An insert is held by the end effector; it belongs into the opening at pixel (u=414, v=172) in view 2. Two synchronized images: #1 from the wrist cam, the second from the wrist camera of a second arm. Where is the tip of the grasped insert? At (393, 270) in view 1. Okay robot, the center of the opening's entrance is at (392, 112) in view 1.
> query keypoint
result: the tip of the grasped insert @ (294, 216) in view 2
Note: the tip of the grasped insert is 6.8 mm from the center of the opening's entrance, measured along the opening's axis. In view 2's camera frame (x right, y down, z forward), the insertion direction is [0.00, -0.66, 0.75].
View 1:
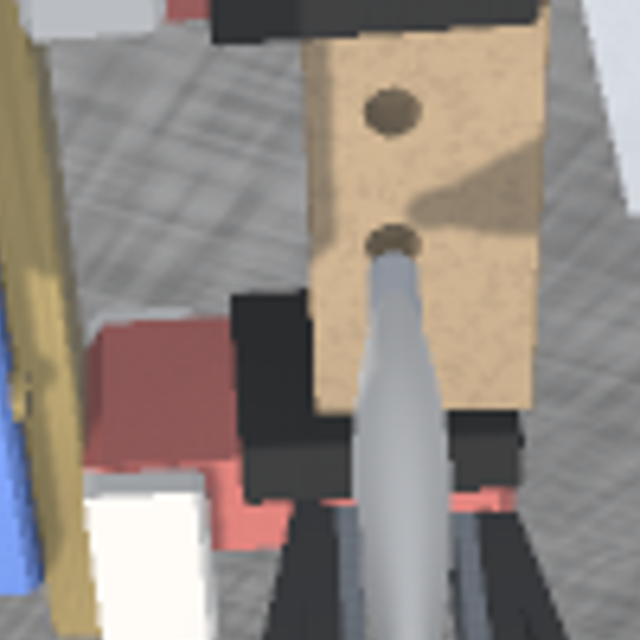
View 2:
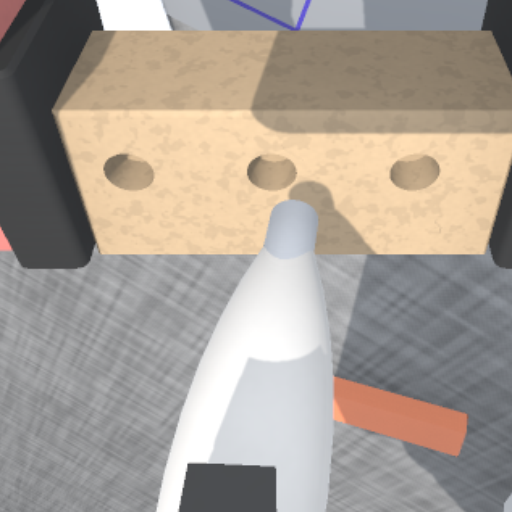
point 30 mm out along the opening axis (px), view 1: (413, 333)

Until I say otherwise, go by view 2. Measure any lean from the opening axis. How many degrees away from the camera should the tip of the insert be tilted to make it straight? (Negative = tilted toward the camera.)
-2°

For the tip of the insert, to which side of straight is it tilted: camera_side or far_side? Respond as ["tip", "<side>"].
["tip", "far_side"]
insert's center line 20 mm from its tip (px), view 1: (400, 444)

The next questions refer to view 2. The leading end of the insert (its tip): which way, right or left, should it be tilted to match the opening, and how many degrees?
Left, 6°
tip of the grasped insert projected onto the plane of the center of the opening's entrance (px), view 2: (295, 169)
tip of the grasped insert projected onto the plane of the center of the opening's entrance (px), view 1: (389, 224)
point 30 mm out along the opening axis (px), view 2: (471, 462)
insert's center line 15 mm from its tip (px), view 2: (270, 350)

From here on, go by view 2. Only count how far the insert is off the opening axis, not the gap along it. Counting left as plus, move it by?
-12.4 mm

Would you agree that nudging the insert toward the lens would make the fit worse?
Yes

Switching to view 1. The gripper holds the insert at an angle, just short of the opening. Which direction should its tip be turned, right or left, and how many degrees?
Left, 2 degrees

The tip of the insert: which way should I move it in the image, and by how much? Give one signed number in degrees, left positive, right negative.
2°

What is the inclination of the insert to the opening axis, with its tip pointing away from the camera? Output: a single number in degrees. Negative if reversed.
-7
